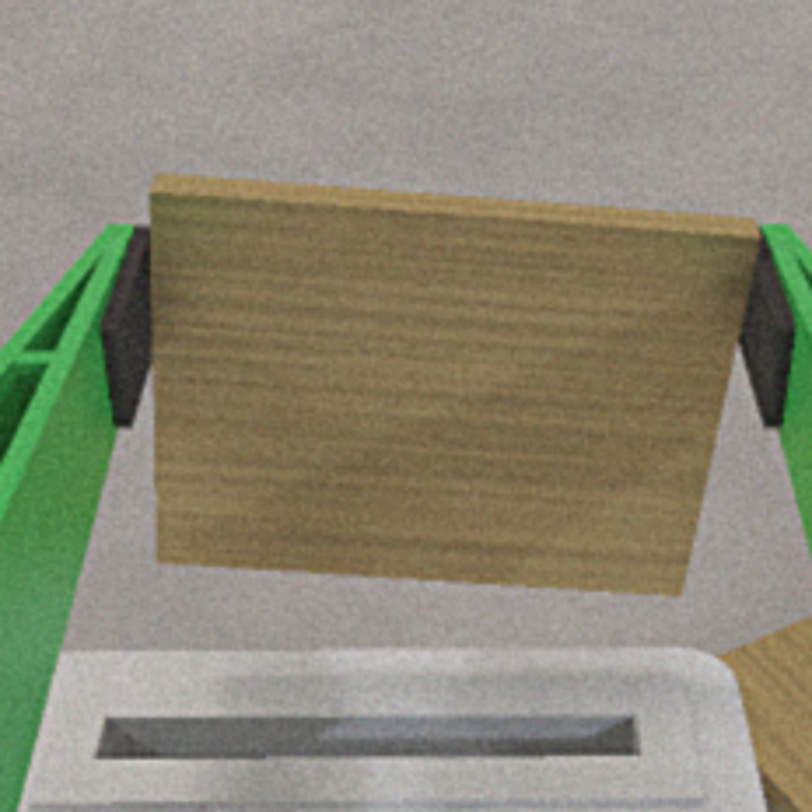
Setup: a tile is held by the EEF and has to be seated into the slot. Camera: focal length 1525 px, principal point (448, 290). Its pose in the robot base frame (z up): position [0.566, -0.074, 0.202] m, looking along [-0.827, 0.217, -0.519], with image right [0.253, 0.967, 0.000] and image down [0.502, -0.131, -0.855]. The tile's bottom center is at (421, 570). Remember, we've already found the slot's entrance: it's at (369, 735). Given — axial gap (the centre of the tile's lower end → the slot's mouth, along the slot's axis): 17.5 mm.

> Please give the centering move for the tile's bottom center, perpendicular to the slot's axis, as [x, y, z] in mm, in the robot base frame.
[6.9, -8.0, 0.0]
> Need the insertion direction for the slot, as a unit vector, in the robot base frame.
[0.00, 0.00, -1.00]
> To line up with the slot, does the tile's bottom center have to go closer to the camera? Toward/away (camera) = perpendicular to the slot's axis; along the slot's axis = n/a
Yes
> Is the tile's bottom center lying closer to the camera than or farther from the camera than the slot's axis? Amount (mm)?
Farther, 8.4 mm
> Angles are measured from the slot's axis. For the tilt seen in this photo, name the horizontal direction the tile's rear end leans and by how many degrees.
Right, 4.8°
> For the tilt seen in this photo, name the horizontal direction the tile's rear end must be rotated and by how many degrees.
Left, 4.8°
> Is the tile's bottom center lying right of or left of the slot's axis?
Right
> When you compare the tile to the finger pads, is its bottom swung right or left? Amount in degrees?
Left, 4.9°
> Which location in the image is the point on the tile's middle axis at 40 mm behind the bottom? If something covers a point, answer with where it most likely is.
(451, 271)
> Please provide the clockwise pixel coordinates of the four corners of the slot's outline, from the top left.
(105, 716), (634, 713), (640, 754), (95, 757)
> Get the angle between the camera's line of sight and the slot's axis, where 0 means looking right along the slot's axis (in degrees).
42.6°
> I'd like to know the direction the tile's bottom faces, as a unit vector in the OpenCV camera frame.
[-0.08, 0.85, 0.52]
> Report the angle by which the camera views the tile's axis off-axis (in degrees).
48.3°
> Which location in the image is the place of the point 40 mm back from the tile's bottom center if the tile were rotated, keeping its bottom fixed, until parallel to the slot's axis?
(417, 270)
